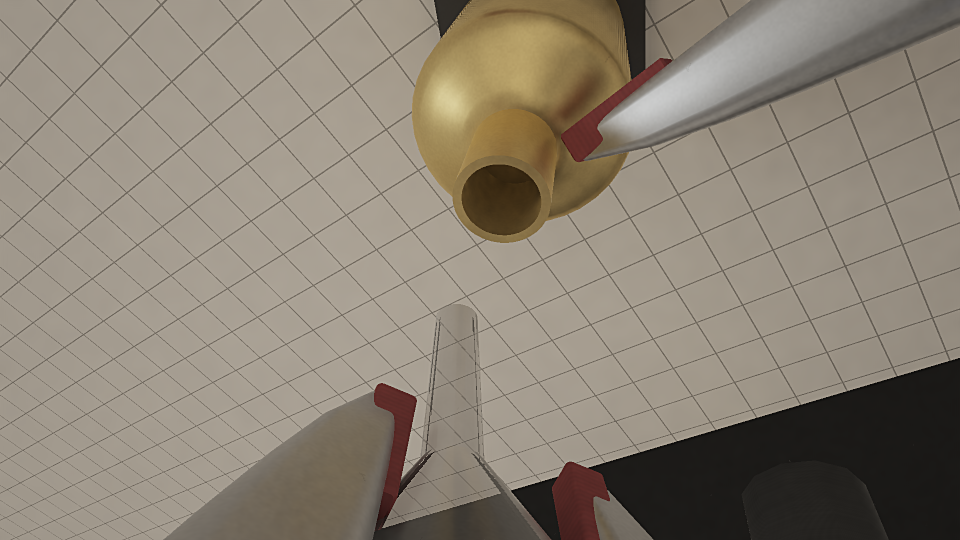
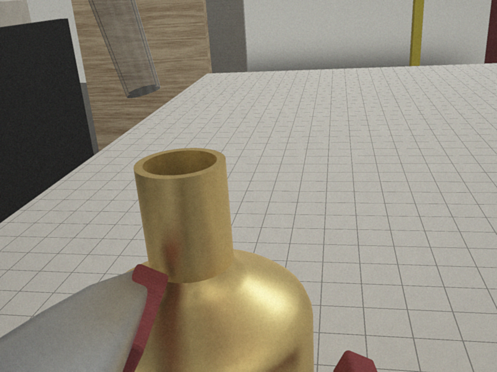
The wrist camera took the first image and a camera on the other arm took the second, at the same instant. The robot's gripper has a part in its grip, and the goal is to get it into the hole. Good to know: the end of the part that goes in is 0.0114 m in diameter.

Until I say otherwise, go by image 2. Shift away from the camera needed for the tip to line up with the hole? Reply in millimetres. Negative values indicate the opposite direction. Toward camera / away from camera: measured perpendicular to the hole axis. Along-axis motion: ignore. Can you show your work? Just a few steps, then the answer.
Image 2: tip at (143, 92), hole at (179, 162)
Image 1: tip at (456, 318), hole at (501, 201)
Let g be the gap along the axis, d the offset away from image 2's camera, and s the offset to the right in image 2
s ≈ -6.4 mm
In image 2 it looks 19.1 mm out along the axis: 0.95 g + 0.32 d + 0.01 s = 19.1
In image 1 it looks 27.0 mm out along the axis: 0.5 g + 0.8 d - 0.33 s = 27.0
Solving: g = 12.3 mm, d = 23.4 mm
Answer: -23.4
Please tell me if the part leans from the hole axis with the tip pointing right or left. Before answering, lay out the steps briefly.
Tip at (143, 92)
20 mm back along its center line: (116, 13)
If it were straight, that would be at (132, 10)
The difference has a component of 15.7 px left
At about 4.18 px/mm, that's 15.7 / 4.18 = 3.8 mm
Its tail end leans asin(3.8 / 20) = 11° that way, so its tip points right
Answer: Right
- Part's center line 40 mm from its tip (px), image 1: (451, 489)
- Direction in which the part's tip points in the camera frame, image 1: [-0.01, -0.66, 0.75]
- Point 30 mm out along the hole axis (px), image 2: (163, 24)
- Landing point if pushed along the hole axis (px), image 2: (150, 137)
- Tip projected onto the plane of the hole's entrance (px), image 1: (466, 285)
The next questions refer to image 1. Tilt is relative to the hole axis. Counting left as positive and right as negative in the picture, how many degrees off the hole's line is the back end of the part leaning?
-10°
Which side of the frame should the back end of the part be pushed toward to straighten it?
Left
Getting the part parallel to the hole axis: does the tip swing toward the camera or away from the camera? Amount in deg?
Away, 4 deg
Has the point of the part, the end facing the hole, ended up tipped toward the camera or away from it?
Toward the camera
